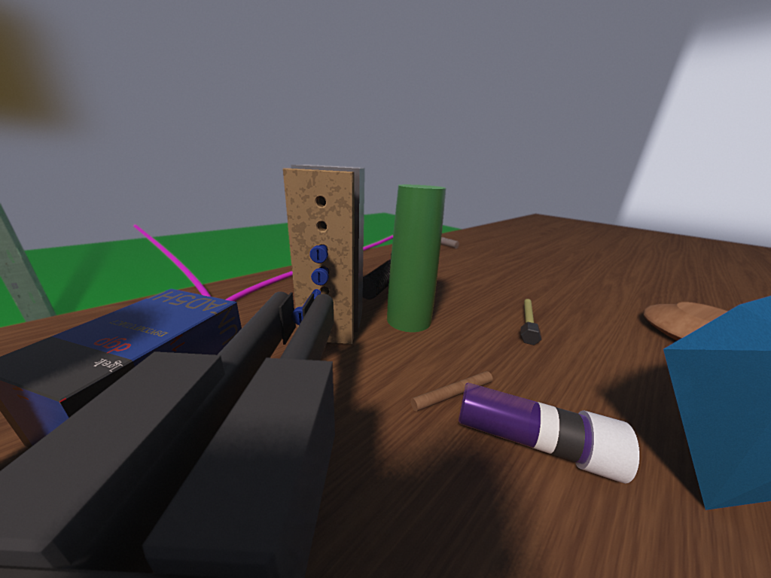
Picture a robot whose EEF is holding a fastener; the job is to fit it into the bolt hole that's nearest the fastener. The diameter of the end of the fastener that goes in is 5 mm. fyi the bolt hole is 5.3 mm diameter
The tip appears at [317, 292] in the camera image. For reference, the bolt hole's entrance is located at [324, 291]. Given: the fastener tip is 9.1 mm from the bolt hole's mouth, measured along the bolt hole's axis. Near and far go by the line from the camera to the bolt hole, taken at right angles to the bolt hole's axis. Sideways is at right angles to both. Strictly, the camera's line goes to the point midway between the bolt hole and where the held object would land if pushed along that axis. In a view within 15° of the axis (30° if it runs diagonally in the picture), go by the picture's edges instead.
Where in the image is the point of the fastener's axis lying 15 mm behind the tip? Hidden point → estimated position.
[309, 305]

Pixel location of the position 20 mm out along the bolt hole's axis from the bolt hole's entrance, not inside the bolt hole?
[316, 306]

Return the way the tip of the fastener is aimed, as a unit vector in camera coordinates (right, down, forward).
[0.07, -0.43, 0.90]

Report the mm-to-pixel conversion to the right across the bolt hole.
1.7

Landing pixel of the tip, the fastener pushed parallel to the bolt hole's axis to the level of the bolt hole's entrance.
[320, 286]

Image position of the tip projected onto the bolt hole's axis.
[321, 297]

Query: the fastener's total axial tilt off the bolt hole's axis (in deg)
2
